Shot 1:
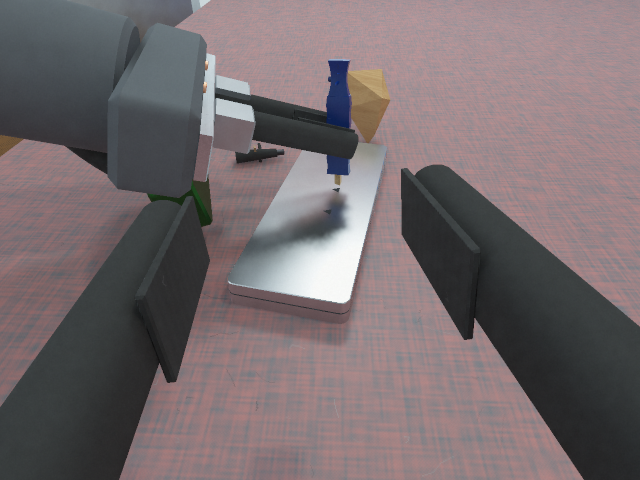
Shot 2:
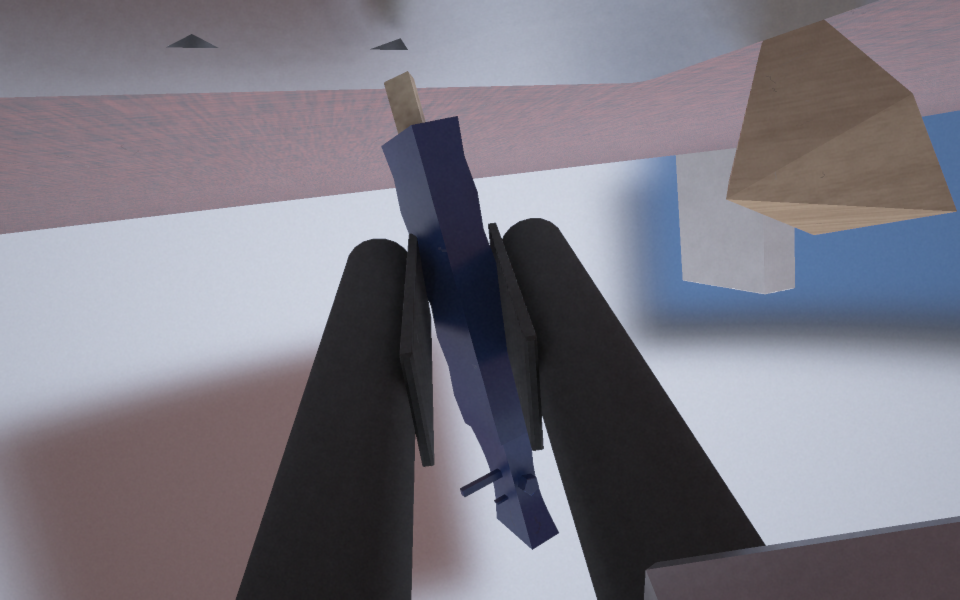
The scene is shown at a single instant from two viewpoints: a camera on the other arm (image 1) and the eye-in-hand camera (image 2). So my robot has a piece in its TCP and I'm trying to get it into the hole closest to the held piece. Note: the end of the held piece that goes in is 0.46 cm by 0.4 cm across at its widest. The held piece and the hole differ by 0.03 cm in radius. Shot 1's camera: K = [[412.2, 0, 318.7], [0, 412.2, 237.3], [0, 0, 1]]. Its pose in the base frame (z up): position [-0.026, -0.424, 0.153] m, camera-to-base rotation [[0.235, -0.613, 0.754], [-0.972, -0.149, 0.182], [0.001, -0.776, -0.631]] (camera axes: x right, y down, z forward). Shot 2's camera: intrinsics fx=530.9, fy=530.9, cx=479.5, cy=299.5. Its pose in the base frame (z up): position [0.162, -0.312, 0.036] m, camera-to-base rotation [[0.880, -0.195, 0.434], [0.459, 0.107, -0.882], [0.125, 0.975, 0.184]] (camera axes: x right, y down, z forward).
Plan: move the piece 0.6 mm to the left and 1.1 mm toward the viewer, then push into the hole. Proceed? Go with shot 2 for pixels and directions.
Not yet. Tilt the piece's rear end 8° to the left, pivoting on its tip. Then make that move, and slide it straight in.
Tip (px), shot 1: (338,183)
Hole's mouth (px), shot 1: (336,189)
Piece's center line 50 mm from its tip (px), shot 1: (339,101)
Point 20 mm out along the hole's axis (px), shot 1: (337,161)
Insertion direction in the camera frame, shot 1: [0.00, 0.78, 0.63]
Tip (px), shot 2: (401,76)
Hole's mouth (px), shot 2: (392,46)
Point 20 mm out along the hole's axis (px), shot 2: (414,196)
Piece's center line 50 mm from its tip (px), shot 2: (493,406)
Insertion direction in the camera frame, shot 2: [-0.13, -0.97, -0.18]
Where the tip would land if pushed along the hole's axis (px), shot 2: (397,48)
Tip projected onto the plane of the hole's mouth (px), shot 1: (338,189)
